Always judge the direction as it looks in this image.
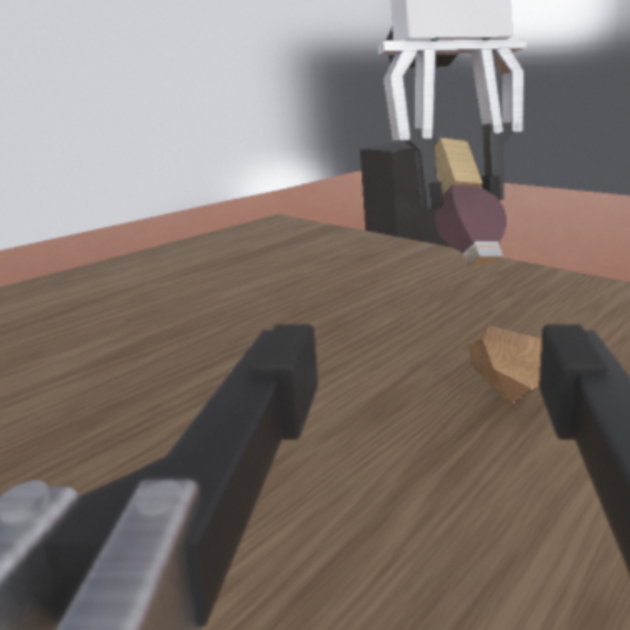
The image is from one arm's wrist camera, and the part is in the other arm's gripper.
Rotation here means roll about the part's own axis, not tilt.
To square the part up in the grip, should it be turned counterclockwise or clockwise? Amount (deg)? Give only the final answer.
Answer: 17 deg counterclockwise
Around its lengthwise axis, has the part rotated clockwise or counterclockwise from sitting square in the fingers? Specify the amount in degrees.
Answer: 17 deg clockwise
